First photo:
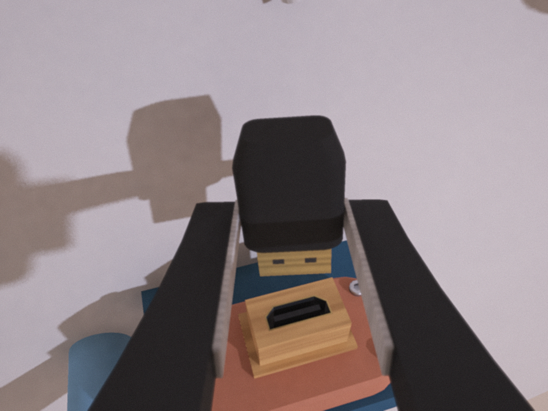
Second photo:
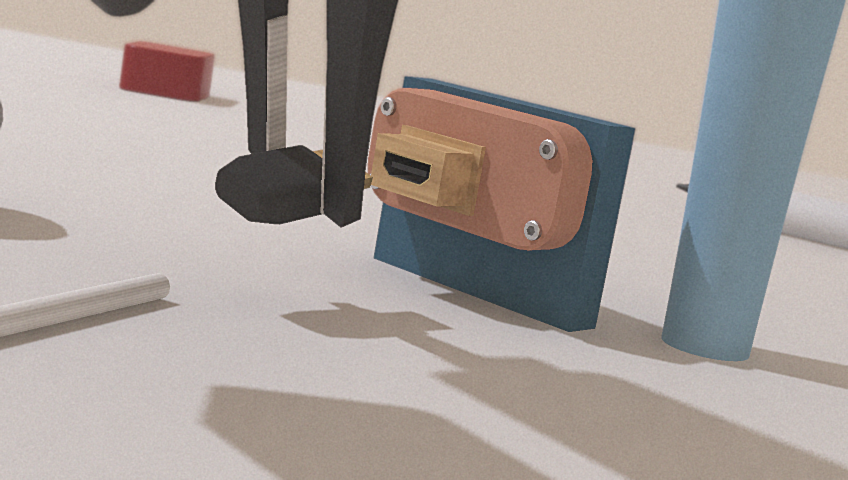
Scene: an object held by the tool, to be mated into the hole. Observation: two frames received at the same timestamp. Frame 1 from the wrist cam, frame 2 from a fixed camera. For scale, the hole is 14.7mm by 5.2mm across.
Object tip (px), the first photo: [295, 266]
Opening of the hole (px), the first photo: [297, 311]
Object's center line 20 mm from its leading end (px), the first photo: [290, 190]
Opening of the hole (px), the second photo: [406, 169]
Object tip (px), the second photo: [350, 170]
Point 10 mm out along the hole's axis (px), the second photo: [376, 168]
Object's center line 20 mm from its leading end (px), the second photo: [282, 185]
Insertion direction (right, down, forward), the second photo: [0.67, -0.03, 0.74]
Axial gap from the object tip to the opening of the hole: 18.9 mm
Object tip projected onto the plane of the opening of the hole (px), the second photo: [408, 171]
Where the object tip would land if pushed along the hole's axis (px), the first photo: [293, 310]
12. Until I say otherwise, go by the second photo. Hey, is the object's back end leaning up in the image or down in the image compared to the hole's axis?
Down
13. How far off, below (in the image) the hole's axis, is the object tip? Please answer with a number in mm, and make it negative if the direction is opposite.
0.6
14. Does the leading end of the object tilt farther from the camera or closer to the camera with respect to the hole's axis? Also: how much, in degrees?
1° closer
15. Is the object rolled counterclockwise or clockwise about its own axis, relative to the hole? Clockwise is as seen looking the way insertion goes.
Clockwise
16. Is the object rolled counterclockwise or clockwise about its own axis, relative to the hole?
Clockwise
